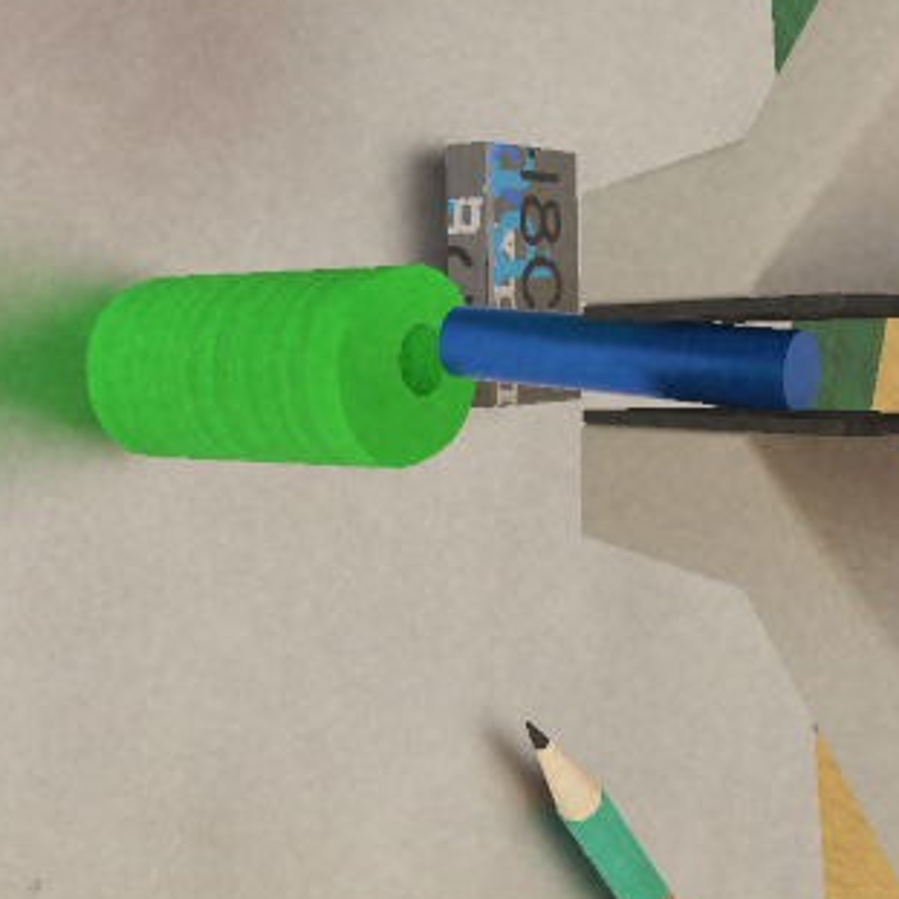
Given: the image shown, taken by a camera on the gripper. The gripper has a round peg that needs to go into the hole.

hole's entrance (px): (422, 359)
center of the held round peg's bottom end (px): (460, 341)
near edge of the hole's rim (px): (399, 360)
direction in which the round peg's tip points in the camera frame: [-0.81, -0.08, 0.59]
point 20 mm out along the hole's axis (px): (606, 359)
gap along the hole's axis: 6.4 mm
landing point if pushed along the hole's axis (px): (405, 341)

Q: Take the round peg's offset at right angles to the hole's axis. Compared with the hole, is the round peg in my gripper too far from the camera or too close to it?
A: It's too close to the camera.

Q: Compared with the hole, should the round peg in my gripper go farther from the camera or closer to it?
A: It should go farther from the camera.

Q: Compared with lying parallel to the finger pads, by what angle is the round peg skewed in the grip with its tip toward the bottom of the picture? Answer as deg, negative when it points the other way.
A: -5

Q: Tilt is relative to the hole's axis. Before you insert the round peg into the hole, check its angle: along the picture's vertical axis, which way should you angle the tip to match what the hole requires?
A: Down

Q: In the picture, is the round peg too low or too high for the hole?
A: It's too high in the picture.

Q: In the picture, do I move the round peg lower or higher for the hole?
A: Move it lower in the picture.
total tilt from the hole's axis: 5°
